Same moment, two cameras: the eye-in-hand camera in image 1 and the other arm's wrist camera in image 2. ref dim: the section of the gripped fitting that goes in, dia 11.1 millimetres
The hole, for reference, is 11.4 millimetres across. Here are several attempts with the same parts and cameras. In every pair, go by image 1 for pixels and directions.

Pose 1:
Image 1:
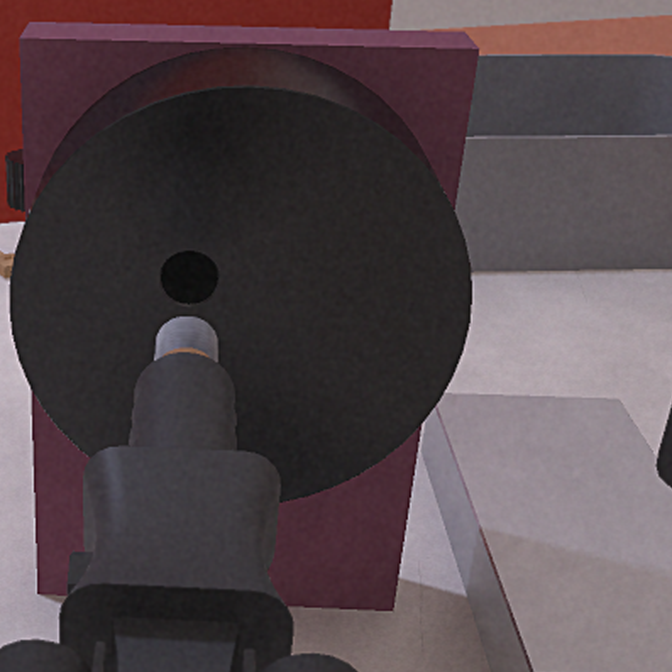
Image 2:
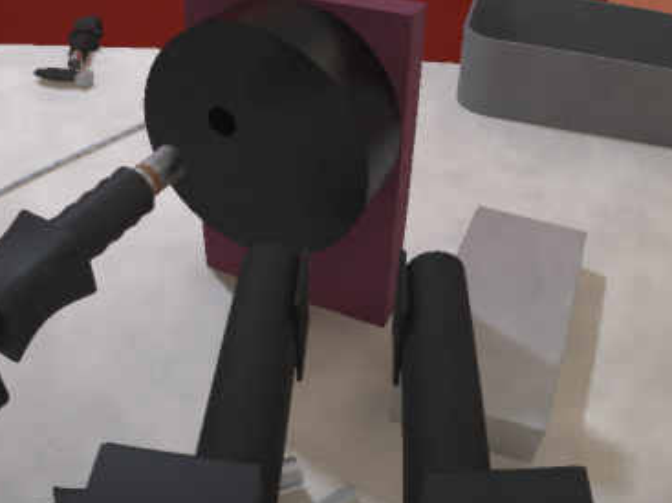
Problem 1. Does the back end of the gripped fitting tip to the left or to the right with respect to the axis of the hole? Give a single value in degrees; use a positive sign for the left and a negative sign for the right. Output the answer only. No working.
0.0
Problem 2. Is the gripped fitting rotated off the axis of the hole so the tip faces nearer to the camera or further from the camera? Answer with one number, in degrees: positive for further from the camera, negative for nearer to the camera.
0.0
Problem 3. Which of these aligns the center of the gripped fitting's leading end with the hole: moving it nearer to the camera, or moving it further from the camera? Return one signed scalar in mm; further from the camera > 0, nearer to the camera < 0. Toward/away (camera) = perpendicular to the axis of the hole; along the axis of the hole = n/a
0
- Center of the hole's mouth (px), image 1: x=189, y=279
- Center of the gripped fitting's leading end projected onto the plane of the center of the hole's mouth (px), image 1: x=189, y=279
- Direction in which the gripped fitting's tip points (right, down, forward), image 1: [0.06, -0.49, 0.87]

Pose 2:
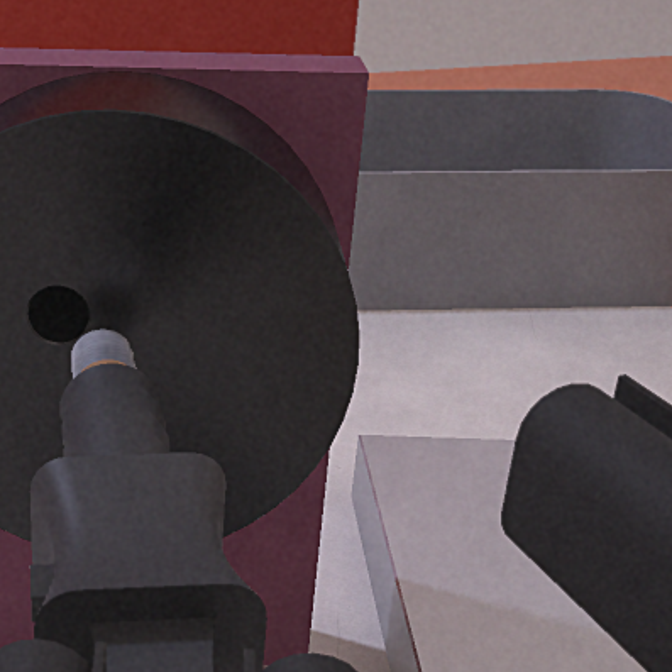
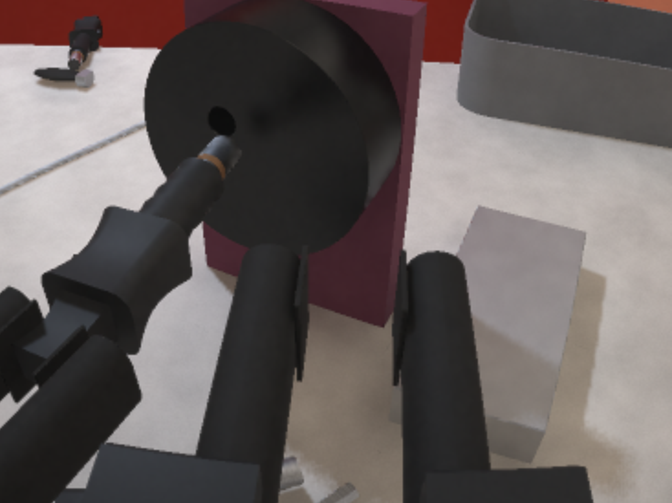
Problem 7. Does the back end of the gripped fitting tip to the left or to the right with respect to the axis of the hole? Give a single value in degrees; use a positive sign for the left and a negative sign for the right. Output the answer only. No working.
-8.3
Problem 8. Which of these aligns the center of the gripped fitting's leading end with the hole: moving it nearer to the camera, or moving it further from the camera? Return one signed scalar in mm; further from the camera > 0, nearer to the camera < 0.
-1
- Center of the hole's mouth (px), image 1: x=58, y=315
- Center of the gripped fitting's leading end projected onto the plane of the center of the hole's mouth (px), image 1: x=106, y=331
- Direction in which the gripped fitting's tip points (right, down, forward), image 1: [-0.08, -0.46, 0.88]

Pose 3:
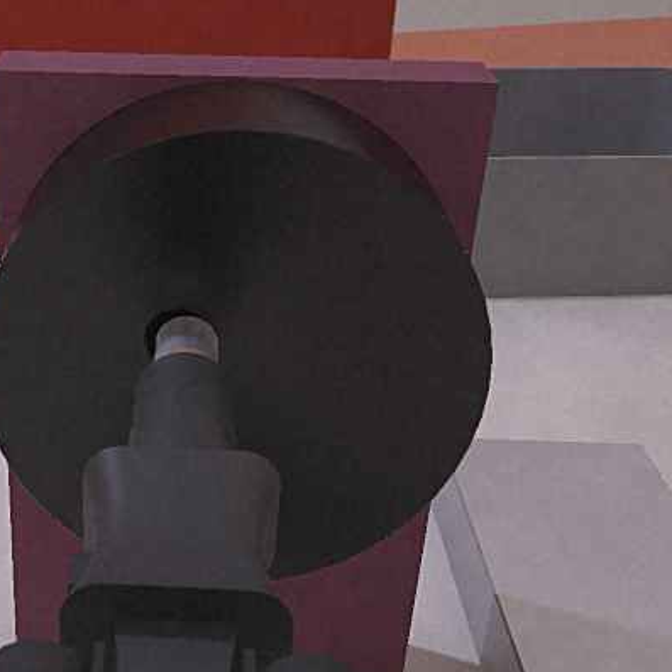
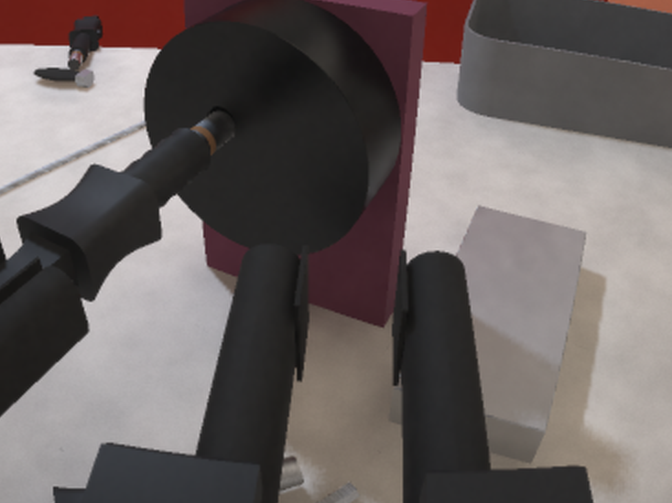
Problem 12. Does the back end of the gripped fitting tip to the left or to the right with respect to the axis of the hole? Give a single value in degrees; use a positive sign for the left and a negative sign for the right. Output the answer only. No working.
0.0
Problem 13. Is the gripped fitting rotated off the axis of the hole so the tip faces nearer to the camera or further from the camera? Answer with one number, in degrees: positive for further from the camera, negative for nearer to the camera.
0.0
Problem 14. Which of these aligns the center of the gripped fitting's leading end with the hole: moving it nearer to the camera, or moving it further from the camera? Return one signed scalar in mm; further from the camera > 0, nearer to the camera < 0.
0
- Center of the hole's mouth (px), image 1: x=177, y=339
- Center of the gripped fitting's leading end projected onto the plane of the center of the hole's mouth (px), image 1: x=186, y=339
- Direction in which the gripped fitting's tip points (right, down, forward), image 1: [0.06, -0.49, 0.87]
